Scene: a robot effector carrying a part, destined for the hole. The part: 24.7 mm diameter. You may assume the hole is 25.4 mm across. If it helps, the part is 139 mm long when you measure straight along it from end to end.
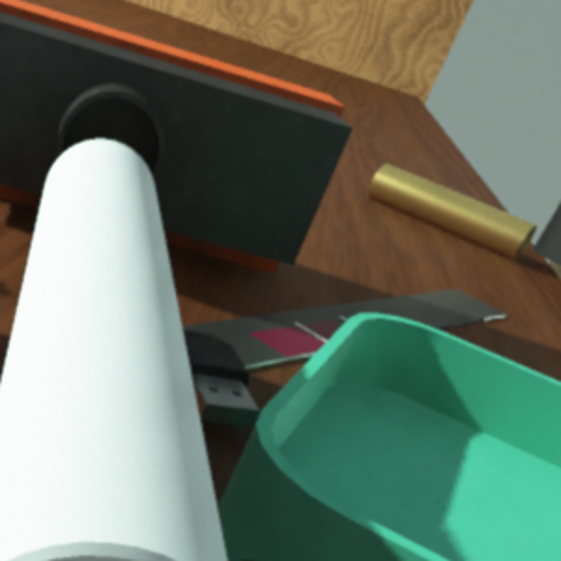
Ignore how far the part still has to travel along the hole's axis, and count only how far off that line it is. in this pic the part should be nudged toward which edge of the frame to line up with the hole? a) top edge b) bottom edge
a
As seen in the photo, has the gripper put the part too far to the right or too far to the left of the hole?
It has put it too far to the left.
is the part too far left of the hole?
yes
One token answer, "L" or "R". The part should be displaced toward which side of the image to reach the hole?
R
